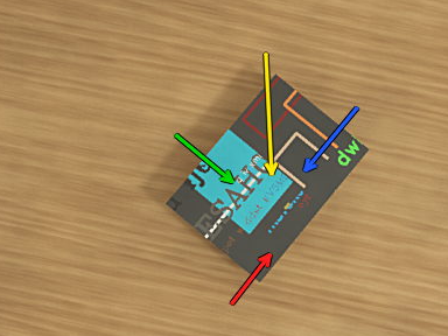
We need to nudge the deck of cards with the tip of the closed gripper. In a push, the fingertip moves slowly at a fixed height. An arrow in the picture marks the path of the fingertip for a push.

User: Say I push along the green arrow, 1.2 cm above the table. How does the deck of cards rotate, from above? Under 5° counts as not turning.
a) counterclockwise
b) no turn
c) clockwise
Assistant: a
